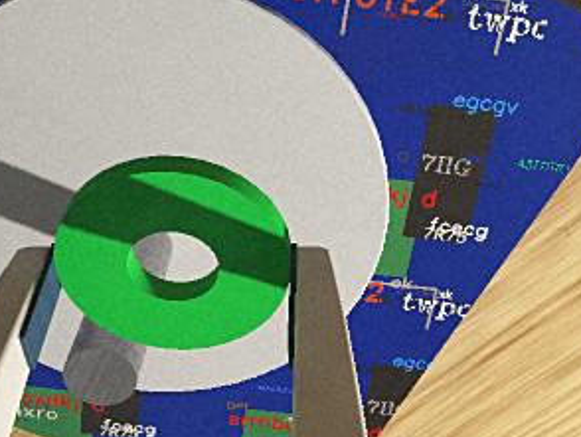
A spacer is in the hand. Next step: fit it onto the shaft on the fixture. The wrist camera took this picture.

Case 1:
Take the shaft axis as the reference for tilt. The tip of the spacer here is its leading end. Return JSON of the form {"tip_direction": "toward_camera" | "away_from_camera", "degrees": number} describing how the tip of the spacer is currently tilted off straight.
{"tip_direction": "toward_camera", "degrees": 6}
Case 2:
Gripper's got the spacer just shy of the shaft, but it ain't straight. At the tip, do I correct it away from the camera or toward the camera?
Away
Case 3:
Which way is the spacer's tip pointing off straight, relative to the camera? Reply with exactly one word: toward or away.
toward
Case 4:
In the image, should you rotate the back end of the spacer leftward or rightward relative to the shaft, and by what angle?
Leftward, 2°
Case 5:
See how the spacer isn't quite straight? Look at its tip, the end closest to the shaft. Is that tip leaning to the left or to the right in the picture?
Left
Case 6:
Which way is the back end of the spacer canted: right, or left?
It's canted right.
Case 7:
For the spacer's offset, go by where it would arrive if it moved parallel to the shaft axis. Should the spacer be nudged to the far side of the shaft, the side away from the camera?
Yes
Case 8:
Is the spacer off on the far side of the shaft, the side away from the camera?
No
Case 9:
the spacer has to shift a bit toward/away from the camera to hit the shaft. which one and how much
away, 37.8 mm
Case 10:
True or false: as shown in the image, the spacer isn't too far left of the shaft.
True
